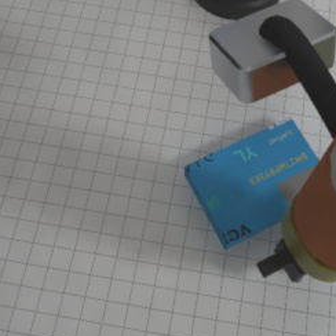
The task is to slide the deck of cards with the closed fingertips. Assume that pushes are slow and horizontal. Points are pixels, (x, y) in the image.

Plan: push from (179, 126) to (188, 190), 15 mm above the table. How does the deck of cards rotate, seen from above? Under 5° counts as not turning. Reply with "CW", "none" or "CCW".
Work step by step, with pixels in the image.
In the image, it goes mostly down.
The center of mass is at (258, 181).
The push's line passes left of the center of mass.
Pushing down, left of the center of mass, turns it counterclockwise.
Answer: CCW
